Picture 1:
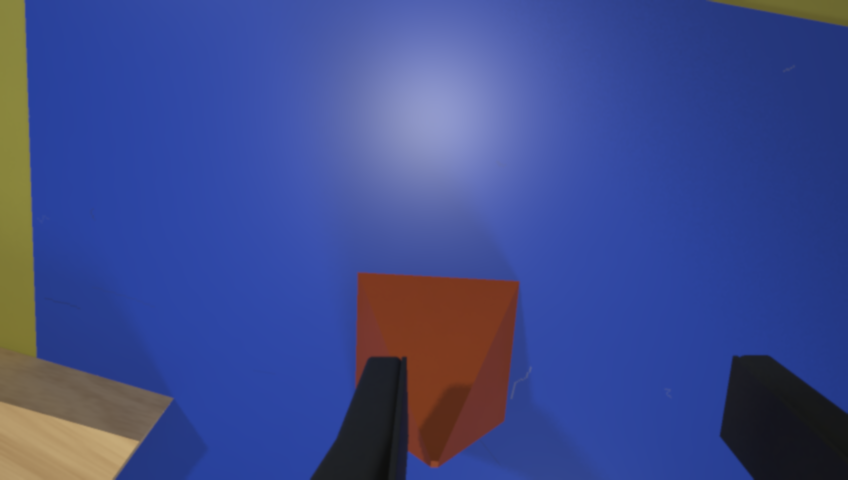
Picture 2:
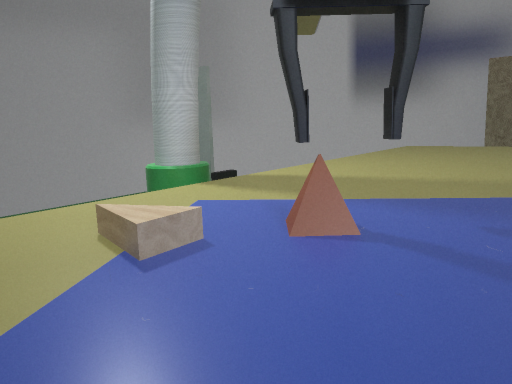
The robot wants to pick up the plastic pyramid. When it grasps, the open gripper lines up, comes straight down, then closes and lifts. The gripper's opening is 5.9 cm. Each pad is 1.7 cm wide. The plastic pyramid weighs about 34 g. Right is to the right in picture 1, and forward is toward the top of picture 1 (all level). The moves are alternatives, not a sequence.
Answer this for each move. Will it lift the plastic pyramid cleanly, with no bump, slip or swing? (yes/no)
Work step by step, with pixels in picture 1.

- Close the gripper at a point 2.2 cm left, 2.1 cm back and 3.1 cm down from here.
Open fingertips: (328, 401) and (562, 400)
Their height above the table: 2.7 cm
Way in: clear.
The fingers overlap it by 2.4 cm from their tips.
Width at the pads: 2.3 cm
Once gripped, the pads press on it about 25° from head-on.
Weight: about 34 g
Center of mass: (434, 372), 0.0 cm horizontally from the middle of where it's gripped
The pads can hold that.
Answer: yes

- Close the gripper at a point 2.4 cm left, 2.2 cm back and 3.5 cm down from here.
Open fingertips: (321, 395) and (549, 394)
Their height above the table: 2.4 cm
Way in: clear.
The fingers overlap it by 2.7 cm from their tips.
Width at the pads: 2.5 cm
Once gripped, the pads press on it about 25° from head-on.
Weight: about 34 g
Center of mass: (434, 372), 0.1 cm horizontally from the middle of where it's gripped
The pads can hold that.
Answer: yes
